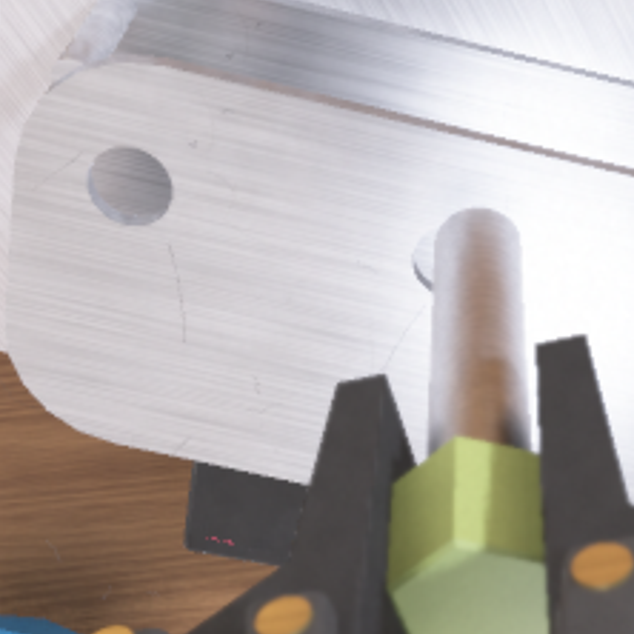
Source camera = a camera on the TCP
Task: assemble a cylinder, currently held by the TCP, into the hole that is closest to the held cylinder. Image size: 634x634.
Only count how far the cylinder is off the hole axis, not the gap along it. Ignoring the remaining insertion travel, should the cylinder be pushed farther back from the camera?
Yes.
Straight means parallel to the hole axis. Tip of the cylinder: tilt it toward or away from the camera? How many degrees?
Away, 4°
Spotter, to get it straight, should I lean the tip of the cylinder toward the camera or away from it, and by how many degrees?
Away from the camera, 4°
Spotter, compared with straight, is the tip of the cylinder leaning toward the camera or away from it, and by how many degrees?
Toward the camera, 4°
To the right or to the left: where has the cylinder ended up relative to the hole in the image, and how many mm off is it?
To the right, 2.8 mm
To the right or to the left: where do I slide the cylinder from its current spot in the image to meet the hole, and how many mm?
To the left, 2.8 mm
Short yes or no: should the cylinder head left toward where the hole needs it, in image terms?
Yes
